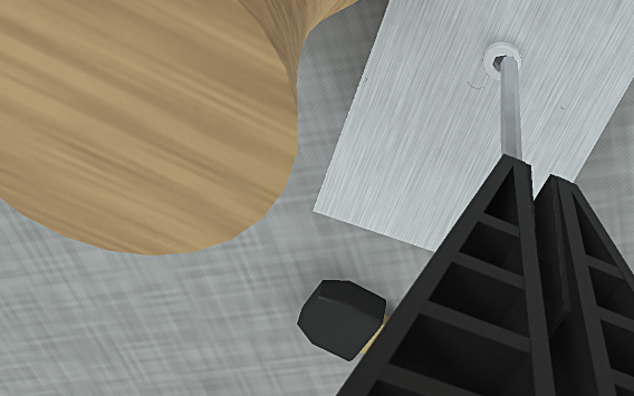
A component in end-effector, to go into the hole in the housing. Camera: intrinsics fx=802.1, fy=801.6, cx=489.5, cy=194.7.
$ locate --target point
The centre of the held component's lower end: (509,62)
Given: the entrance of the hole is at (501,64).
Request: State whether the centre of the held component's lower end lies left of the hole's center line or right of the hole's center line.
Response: right
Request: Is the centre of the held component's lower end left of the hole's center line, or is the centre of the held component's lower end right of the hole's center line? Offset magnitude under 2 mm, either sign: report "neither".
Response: neither
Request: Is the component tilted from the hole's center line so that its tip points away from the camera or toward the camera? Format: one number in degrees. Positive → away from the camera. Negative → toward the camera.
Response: 0
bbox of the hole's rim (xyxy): [492, 56, 511, 72]
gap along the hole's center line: 9 mm
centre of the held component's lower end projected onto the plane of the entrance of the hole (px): (508,45)
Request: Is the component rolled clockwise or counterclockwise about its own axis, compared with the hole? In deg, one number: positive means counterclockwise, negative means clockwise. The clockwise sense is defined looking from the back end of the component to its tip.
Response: -3
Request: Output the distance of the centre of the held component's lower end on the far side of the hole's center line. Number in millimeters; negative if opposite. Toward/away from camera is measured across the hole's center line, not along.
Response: -4
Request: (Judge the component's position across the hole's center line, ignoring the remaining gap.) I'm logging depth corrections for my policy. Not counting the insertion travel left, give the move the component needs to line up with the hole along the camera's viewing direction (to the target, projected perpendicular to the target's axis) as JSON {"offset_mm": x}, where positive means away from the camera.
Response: {"offset_mm": 4}
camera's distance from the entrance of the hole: 16.8 cm
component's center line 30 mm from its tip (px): (511,138)
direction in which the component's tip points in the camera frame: [0.01, -0.55, 0.83]
